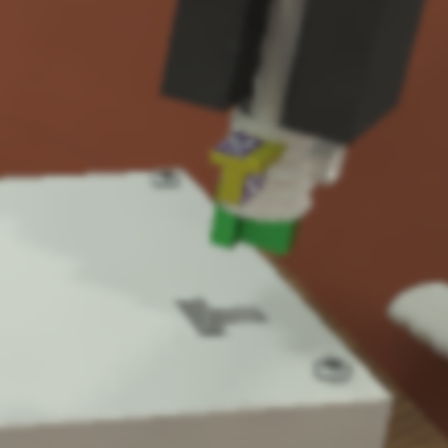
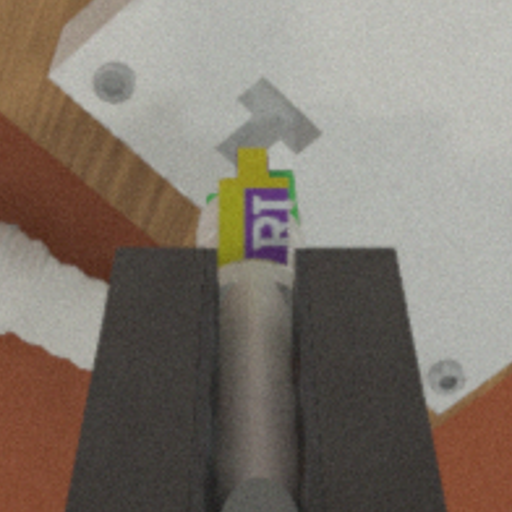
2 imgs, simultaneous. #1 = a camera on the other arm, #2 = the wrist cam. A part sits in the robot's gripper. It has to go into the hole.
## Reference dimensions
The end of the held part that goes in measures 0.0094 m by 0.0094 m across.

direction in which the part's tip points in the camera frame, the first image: [-0.05, 0.89, 0.46]
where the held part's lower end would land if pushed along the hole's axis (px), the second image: (246, 152)
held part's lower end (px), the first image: (255, 242)
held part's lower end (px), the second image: (250, 204)

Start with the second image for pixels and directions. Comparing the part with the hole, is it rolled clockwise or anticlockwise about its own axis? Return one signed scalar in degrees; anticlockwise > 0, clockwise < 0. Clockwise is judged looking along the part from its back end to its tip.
-43
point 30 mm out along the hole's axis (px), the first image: (256, 101)

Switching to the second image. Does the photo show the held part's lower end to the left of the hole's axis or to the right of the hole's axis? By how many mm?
1.9 mm left

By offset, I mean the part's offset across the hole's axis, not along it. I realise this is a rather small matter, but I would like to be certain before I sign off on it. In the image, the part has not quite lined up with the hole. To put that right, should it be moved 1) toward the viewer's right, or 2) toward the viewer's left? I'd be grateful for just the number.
1

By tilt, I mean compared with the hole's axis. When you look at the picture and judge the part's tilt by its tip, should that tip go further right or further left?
The tip should go further left.

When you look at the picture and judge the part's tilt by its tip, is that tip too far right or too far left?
The tip is too far right.
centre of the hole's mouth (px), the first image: (225, 315)
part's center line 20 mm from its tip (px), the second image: (253, 347)

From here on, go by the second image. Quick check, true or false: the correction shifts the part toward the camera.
True
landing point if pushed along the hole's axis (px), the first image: (244, 312)
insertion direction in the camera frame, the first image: [-0.01, 0.88, 0.47]
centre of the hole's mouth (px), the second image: (260, 132)
